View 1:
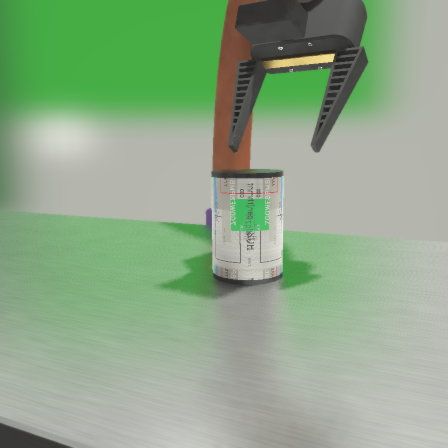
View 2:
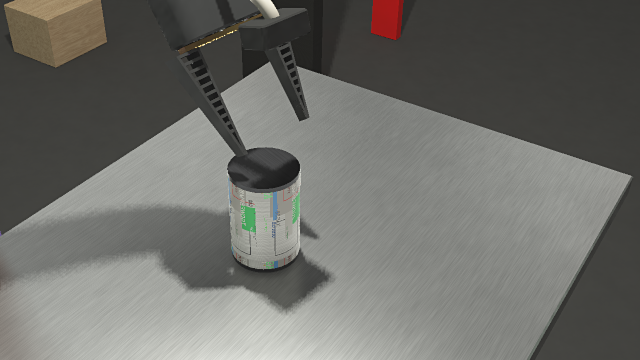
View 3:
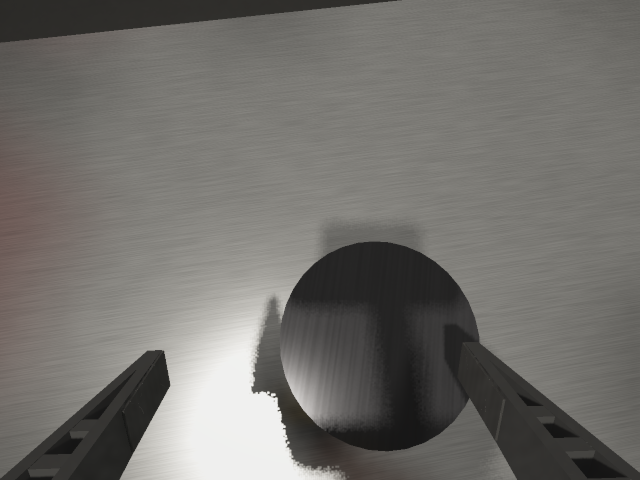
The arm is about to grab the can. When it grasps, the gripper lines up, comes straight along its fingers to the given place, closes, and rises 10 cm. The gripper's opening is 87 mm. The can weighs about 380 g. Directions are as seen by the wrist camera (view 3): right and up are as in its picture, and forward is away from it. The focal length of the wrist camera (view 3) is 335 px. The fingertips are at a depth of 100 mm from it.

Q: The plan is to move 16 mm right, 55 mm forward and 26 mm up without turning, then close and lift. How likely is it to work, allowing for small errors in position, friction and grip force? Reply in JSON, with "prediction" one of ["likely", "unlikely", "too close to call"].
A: {"prediction": "too close to call"}

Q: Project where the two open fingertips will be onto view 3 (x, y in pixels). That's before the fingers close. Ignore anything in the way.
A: (257, 266) and (444, 262)

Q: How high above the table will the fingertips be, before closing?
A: 87 mm

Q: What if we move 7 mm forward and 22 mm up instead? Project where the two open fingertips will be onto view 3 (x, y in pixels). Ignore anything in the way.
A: (178, 291) and (450, 285)

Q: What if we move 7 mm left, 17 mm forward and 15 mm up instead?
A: (169, 305) and (419, 299)

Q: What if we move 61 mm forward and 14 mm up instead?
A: (225, 290) and (407, 286)
